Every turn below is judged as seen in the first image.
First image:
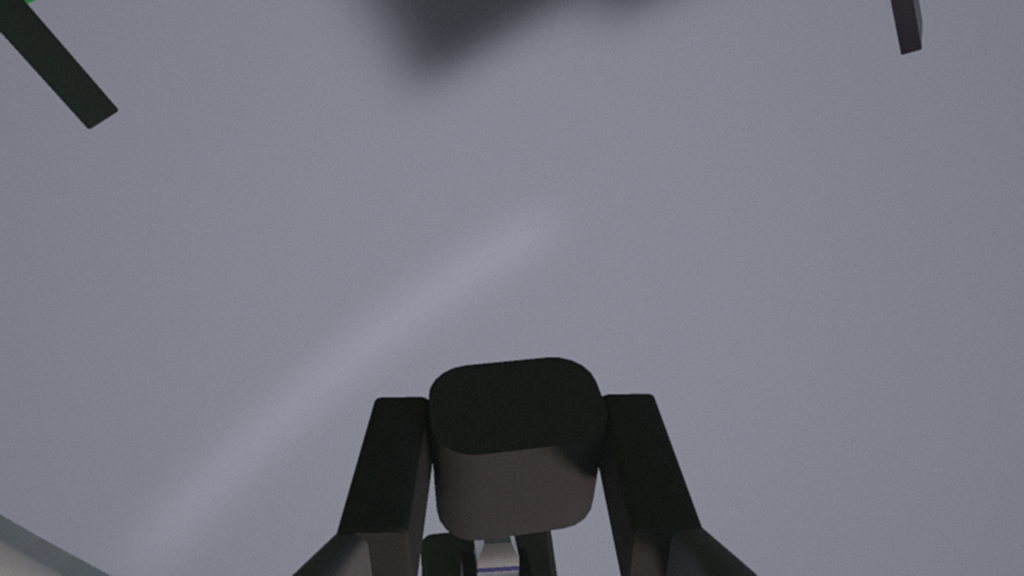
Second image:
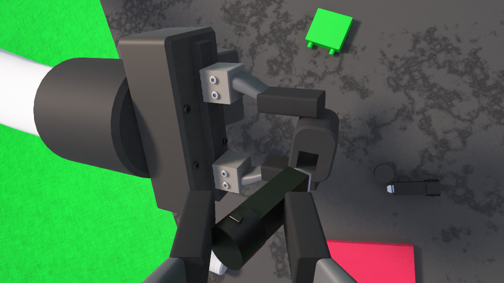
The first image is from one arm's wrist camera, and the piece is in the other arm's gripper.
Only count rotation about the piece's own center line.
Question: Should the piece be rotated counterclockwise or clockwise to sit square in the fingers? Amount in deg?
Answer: 2 deg counterclockwise

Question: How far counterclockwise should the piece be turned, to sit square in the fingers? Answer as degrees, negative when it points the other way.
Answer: 2
